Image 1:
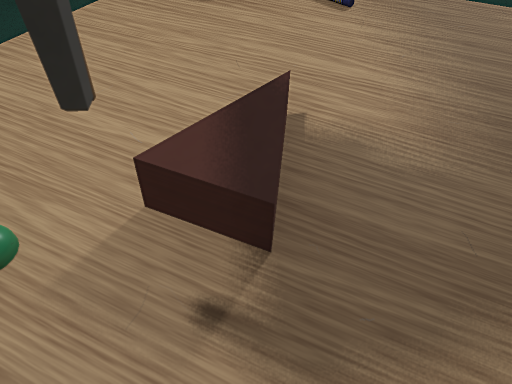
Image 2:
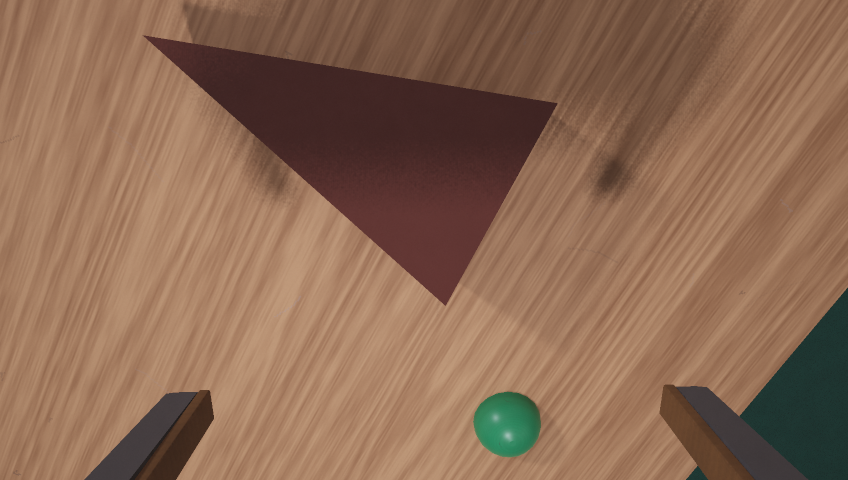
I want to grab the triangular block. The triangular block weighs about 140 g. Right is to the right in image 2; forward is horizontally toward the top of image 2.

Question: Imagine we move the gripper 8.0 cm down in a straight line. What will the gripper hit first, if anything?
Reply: Nothing
